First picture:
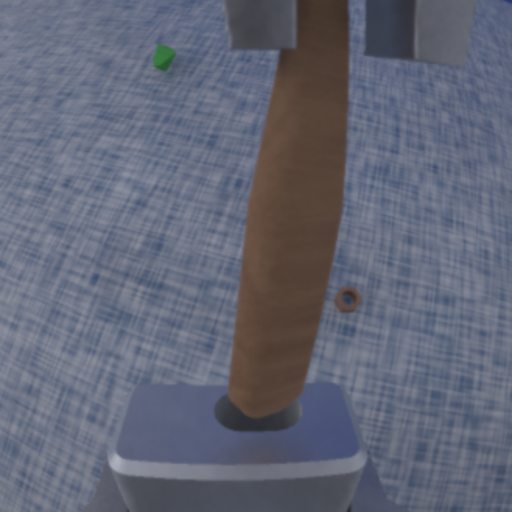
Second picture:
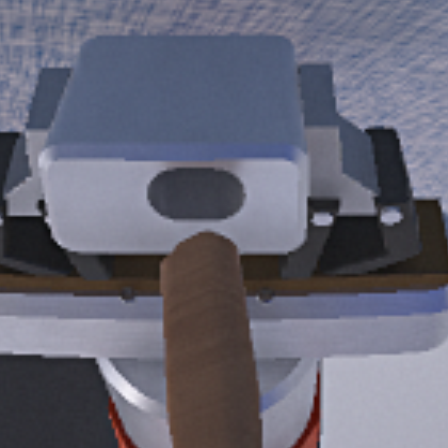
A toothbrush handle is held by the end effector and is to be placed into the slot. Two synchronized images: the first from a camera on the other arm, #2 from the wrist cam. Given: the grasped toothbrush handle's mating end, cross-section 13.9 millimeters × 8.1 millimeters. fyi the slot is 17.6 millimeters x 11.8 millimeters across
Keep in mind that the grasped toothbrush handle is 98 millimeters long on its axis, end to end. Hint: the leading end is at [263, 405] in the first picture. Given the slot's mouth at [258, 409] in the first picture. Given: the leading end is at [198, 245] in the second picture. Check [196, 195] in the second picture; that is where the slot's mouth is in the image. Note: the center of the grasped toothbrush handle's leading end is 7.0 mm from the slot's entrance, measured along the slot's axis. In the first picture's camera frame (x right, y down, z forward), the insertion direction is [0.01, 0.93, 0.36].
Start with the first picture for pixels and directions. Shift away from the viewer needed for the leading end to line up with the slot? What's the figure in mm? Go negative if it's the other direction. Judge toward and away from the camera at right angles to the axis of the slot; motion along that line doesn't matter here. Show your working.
The first picture: leading end at [263, 405], slot at [258, 409]
The second picture: leading end at [198, 245], slot at [196, 195]
Let g be the gap along the axis, d the offset away from the first picture's camera, and s the offset to the right in the first picture
s ≈ 0.9 mm
In the first picture it looks 0.8 mm out along the axis: 0.69 g + 0.72 d - 0.01 s = 0.8
In the second picture it looks 8.7 mm out along the axis: 0.62 g - 0.79 d - 0.02 s = 8.7
Solving: g = 7.0 mm, d = -5.6 mm
Answer: 5.6
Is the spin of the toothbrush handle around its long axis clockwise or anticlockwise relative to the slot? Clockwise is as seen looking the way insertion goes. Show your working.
Across its leading end, its midline runs from [242, 411] to [282, 398]
Matched to the slot, that would run from [240, 404] to [286, 406]
So it's rolled about 27° anticlockwise
Answer: anticlockwise
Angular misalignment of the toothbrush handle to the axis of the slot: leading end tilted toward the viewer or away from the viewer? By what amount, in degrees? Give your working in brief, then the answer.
If it were straight, the toothbrush handle would be seen about 44° from end-on
It's seen about 46° from end-on
Its back end leans 46 - 44 = 2° away from the viewer, so its leading end points toward the viewer
Answer: toward, 2°
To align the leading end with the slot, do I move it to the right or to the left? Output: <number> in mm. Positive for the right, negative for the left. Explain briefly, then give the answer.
Leading end at [263, 405], slot at [258, 409]
Gap along the axis ≈ 7.0 mm
Pushed straight in, it lands at [262, 430]
Its miss has a component of 4.9 px to the right
Scale that way ≈ 5.19 px/mm
Offset = 4.9 / 5.19 = 0.9 mm
Answer: -0.9
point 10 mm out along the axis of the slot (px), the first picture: [259, 372]
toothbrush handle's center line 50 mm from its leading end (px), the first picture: [310, 100]
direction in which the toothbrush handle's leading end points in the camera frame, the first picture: [-0.09, 0.93, 0.35]
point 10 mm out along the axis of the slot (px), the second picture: [193, 232]
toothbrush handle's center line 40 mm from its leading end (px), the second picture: [216, 434]
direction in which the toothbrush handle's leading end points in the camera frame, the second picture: [-0.11, -0.49, 0.87]
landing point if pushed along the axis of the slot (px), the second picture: [200, 219]
